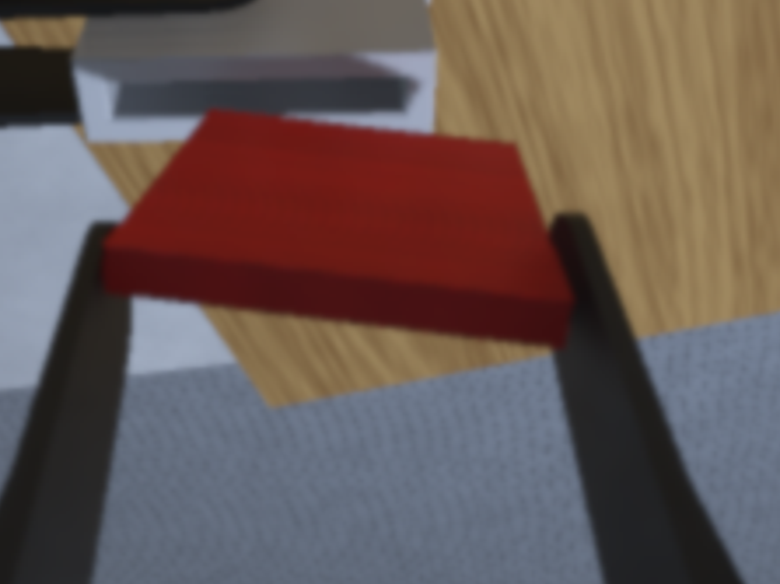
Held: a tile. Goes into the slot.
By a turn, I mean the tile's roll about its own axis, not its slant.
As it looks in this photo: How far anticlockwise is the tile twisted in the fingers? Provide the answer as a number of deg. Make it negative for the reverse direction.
-7
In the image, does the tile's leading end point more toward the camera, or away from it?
away
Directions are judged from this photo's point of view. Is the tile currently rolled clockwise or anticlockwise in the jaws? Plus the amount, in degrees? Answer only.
clockwise, 7°
